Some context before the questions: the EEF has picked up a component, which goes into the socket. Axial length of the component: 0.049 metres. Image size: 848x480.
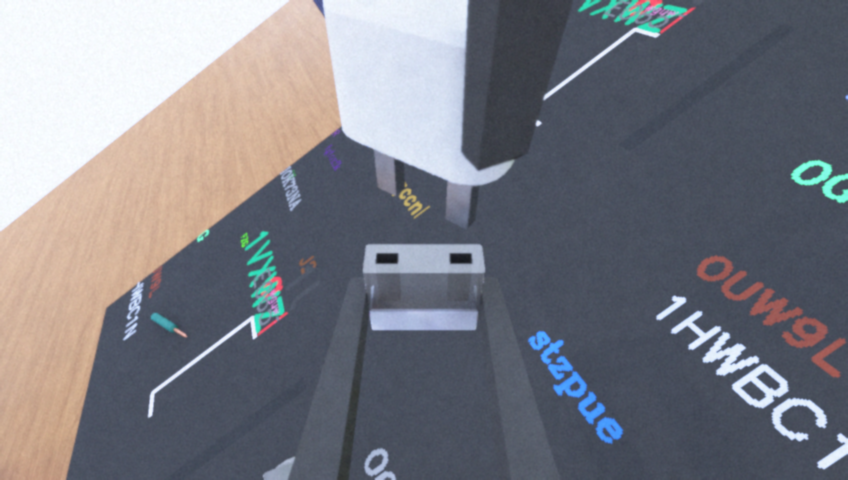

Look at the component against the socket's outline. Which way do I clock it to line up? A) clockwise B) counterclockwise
B

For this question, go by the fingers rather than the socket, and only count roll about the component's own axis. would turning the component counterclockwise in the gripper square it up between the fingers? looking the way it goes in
no

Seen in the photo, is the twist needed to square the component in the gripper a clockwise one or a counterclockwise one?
It's a clockwise twist.

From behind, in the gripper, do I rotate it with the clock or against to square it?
with
